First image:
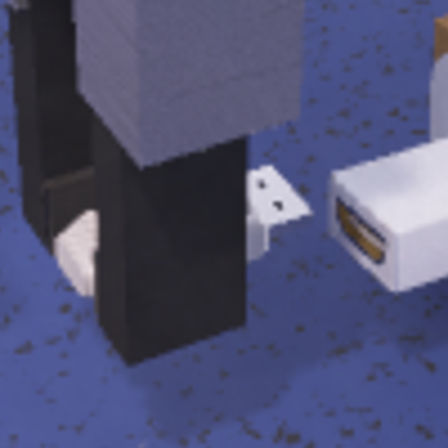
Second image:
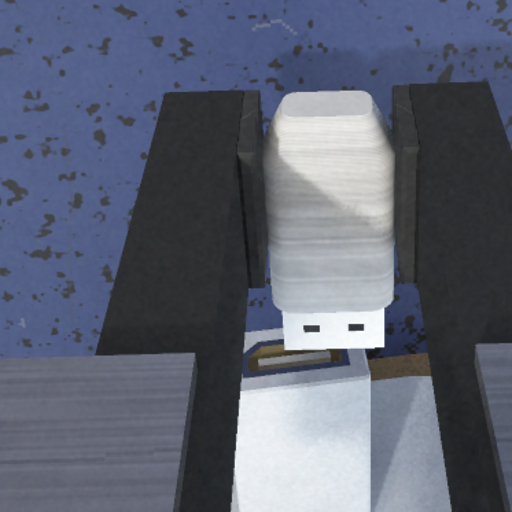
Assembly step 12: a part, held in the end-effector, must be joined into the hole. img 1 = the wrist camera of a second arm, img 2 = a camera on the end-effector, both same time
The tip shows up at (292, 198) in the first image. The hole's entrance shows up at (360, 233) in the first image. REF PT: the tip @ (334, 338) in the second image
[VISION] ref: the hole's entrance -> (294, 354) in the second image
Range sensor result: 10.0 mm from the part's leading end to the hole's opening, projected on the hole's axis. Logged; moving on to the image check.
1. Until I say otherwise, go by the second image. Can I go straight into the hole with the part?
No. Turn the part 7° counterclockwise, as seen from its back end. Move the part 6.0 mm left and 6.5 mm to the far side. Then slide it straight in.
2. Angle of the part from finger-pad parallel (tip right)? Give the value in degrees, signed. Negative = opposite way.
0
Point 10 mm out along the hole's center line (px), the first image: (308, 250)
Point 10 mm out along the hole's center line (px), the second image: (291, 307)
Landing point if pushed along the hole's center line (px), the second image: (335, 386)
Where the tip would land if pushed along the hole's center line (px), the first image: (344, 182)
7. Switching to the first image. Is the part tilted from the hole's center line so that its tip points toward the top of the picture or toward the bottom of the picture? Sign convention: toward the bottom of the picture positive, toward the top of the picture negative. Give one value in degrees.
0
